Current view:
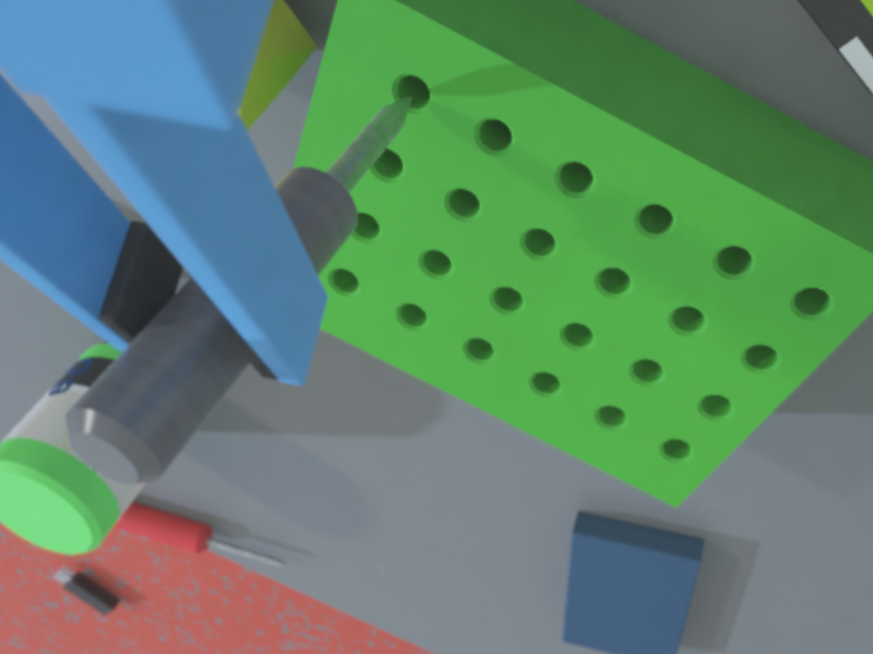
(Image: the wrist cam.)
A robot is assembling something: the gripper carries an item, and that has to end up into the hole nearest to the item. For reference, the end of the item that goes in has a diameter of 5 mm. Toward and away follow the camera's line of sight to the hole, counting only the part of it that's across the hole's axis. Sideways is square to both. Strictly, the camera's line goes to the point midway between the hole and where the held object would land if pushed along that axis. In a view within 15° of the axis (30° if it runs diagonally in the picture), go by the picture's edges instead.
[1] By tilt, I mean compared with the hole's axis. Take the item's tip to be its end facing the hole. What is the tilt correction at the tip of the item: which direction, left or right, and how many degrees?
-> Left, 2°
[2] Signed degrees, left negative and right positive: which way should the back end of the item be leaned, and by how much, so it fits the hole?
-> +2°
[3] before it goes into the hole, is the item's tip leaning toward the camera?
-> yes
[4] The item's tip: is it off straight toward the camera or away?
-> Toward, by 8°.
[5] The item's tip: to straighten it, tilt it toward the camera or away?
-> Away, by 8°.
